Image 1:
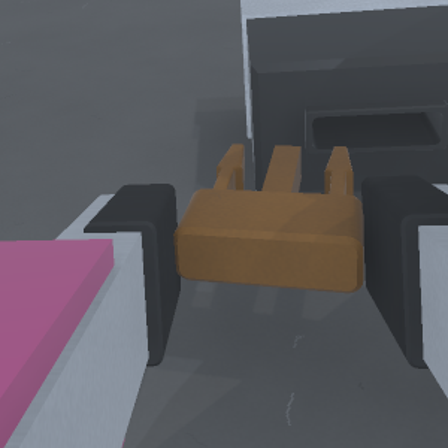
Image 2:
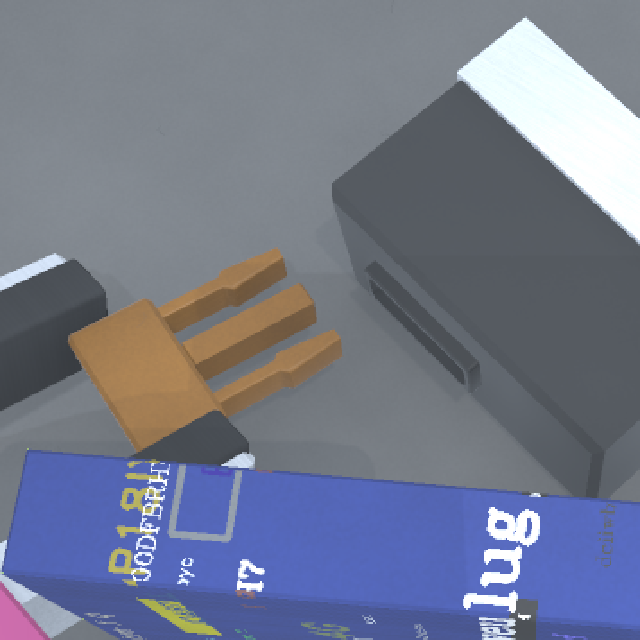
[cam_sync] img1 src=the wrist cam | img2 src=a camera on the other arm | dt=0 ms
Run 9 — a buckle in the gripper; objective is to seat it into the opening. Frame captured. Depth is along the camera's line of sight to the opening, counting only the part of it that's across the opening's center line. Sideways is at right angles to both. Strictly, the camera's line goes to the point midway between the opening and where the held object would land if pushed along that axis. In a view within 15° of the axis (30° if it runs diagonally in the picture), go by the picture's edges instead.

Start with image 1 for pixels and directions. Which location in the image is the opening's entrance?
(376, 131)

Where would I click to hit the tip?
(288, 160)

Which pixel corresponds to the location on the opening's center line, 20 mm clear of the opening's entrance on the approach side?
(393, 172)

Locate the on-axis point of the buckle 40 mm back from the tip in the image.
(268, 244)

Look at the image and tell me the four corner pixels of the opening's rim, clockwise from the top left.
(312, 117), (443, 111), (440, 144), (312, 149)

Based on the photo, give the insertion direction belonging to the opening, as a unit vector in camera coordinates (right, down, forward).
[0.13, -0.41, 0.90]

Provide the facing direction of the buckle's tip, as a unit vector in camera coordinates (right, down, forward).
[0.30, -0.31, 0.90]

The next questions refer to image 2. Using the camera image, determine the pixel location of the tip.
(309, 301)

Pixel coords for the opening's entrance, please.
(417, 332)

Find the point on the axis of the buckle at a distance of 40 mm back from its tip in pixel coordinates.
(136, 392)

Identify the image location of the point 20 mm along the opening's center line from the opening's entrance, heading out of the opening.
(344, 394)

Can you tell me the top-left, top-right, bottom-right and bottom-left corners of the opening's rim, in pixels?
(367, 276), (463, 370), (466, 388), (373, 296)

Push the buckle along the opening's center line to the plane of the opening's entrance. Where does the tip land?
(350, 268)

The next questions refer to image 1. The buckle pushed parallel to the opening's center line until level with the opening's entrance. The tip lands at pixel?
(284, 138)

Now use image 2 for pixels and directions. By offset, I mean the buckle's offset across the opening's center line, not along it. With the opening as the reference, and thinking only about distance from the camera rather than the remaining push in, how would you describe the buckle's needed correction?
Closer to the camera

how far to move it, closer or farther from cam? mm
closer, 10 mm

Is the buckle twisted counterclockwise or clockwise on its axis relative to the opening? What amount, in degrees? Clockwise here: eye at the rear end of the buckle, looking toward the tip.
0°

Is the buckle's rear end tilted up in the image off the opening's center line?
yes

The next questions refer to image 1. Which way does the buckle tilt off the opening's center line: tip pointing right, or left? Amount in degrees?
right, 7°
